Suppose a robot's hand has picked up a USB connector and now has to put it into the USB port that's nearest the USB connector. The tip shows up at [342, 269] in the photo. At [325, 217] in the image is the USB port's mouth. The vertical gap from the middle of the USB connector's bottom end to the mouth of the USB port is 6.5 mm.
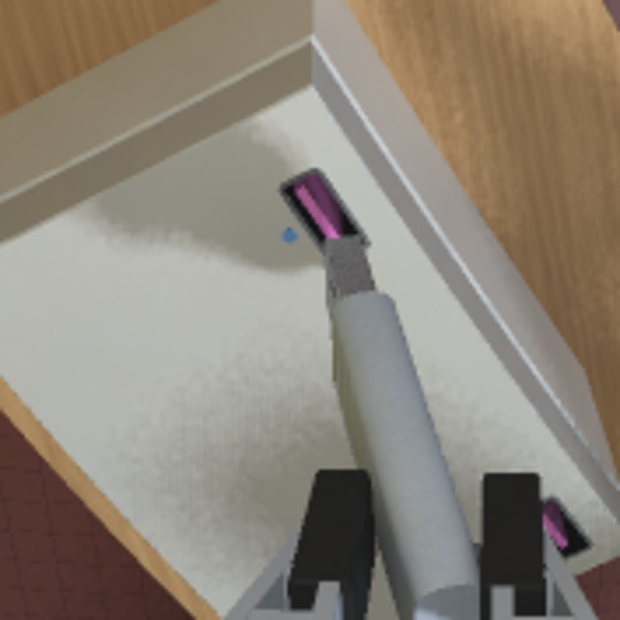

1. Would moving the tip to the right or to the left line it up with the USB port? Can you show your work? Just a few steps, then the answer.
Tip at [342, 269], USB port at [325, 217]
Gap along the axis ≈ 6.5 mm
Pushed straight in, it lands at [341, 242]
Its miss has a component of 15.2 px to the right
Scale that way ≈ 7.87 px/mm
Offset = 15.2 / 7.87 = 1.9 mm
=> left
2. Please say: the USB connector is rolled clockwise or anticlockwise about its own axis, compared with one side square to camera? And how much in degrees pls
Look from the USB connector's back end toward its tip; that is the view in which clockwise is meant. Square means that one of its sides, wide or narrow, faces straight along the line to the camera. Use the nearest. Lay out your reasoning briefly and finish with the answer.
Across its tip, its midline runs from [324, 271] to [360, 267]
Square to the camera, that would run from [324, 273] to [360, 265]
So it's rolled about 10° clockwise
=> 10 deg clockwise
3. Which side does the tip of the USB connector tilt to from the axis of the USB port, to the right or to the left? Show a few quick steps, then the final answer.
Tip at [342, 269]
50 mm back along its center line: [443, 609]
If it were straight, that would be at [358, 545]
The difference has a component of 83.8 px to the right
At about 10.49 px/mm, that's 83.8 / 10.49 = 8.0 mm
Its back end leans asin(8.0 / 50) = 9° that way, so its tip points to the left
=> left
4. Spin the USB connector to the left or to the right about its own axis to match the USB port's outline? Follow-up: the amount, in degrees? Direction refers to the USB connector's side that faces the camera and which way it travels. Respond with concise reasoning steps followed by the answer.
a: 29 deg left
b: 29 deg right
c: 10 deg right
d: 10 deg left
Across its tip, its midline runs from [324, 271] to [360, 267]
Matched to the USB port, that would run from [326, 277] to [358, 261]
So it's rolled about 29° to the right
=> a
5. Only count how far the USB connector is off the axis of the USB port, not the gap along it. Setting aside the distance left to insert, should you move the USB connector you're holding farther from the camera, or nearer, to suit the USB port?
Nearer
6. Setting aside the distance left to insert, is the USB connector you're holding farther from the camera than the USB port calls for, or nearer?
Farther
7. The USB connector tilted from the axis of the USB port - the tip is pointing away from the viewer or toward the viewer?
toward
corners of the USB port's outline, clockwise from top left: [282, 188], [316, 171], [367, 244], [333, 261]
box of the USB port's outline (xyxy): [282, 171, 367, 261]
